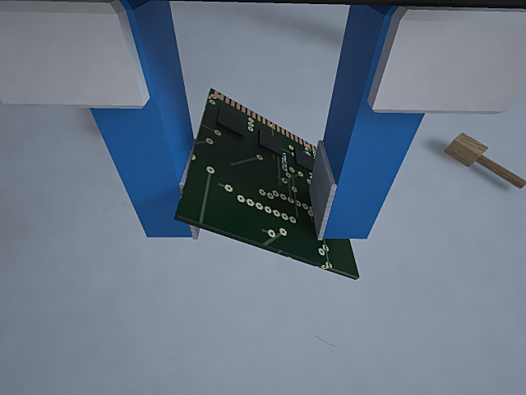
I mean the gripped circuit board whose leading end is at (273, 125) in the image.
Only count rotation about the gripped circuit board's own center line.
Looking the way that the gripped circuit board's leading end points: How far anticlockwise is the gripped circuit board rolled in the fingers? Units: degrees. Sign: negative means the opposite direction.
-31
